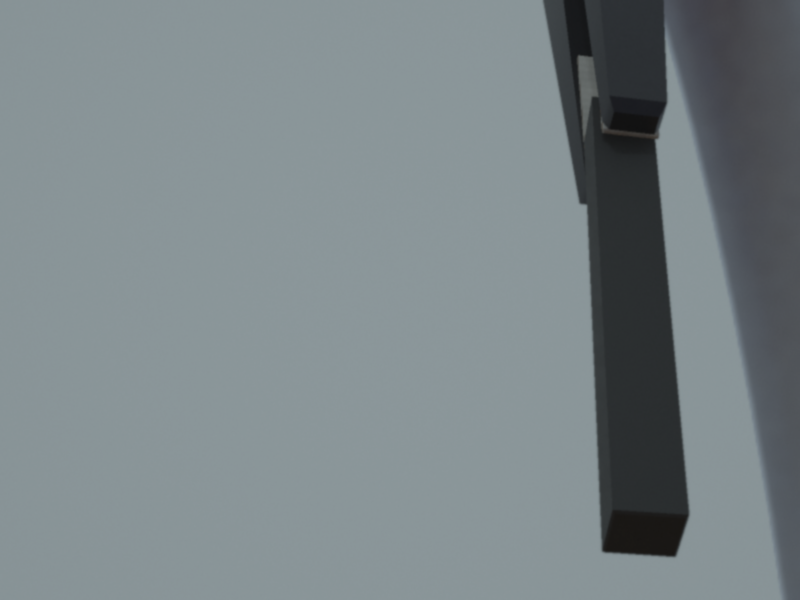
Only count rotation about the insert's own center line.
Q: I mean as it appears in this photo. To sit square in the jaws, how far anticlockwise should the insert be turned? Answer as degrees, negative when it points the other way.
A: -4.5
